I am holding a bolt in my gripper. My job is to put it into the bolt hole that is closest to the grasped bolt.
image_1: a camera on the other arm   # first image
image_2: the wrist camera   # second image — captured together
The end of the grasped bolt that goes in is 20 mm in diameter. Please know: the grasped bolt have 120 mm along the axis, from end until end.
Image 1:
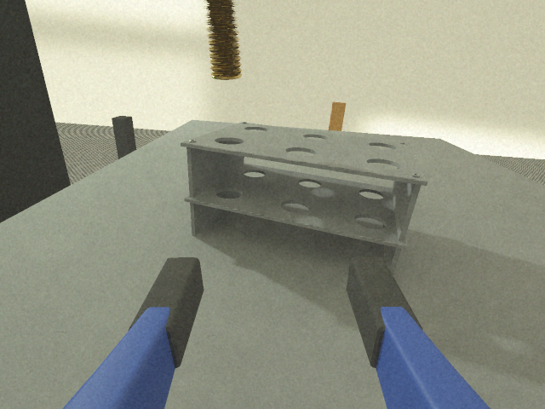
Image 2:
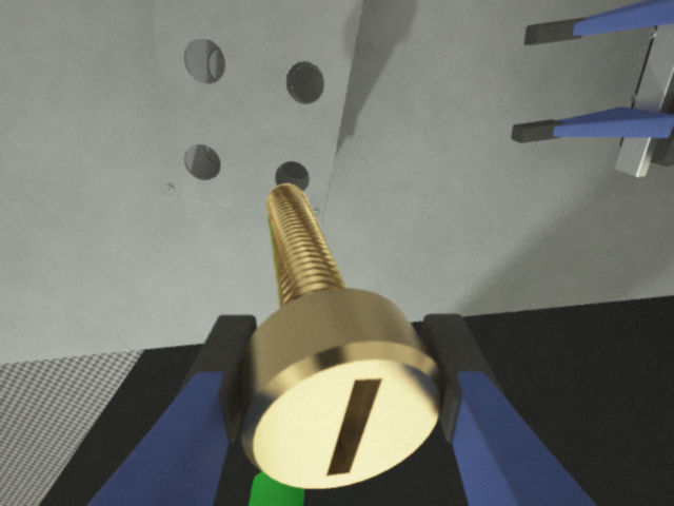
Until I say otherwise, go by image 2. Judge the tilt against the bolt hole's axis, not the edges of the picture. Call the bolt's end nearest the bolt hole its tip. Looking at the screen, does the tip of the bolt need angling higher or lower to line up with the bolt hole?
Lower
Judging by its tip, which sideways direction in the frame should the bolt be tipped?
Right
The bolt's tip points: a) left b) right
a
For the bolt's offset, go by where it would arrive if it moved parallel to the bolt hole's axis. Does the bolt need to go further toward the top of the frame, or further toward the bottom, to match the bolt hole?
Further toward the top
